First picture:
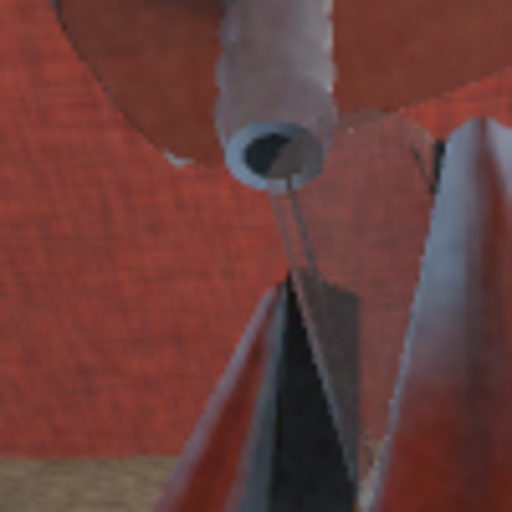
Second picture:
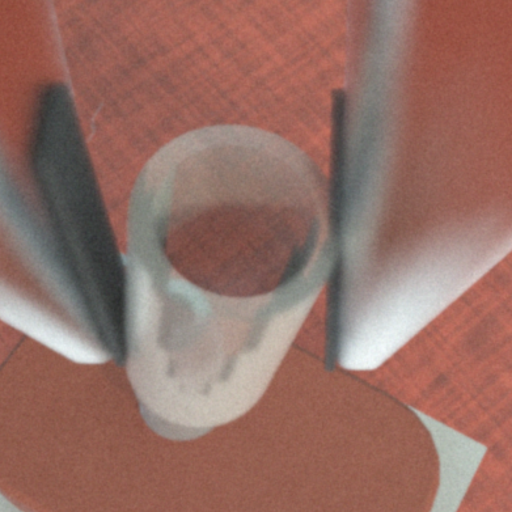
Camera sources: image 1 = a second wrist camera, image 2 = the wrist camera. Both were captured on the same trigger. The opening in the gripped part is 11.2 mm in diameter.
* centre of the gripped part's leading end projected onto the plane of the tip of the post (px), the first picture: (352, 157)
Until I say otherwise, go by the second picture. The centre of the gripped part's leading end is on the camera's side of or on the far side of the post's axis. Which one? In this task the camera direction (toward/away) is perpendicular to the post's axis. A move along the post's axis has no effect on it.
camera's side
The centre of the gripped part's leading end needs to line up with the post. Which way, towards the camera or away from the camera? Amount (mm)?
away, 5.9 mm
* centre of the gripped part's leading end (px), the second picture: (199, 355)
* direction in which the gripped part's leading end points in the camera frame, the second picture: [-0.20, 0.33, 0.92]
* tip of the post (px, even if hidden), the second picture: (168, 315)
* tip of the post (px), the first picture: (275, 157)
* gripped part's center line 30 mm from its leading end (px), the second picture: (233, 234)
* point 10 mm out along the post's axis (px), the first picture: (274, 241)
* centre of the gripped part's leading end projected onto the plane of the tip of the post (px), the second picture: (200, 363)
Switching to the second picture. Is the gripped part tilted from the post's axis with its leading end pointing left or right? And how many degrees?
left, 6°
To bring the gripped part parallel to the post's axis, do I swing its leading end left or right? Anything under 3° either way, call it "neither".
right
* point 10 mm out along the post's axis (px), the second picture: (160, 267)
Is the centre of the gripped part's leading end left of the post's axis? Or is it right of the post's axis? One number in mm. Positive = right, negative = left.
+2.5
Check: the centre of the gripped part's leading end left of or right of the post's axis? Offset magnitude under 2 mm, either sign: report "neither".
right
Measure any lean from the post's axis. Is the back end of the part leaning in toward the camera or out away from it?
toward
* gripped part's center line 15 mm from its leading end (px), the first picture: (399, 299)
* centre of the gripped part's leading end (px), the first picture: (353, 173)
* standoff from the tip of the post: 2.0 mm
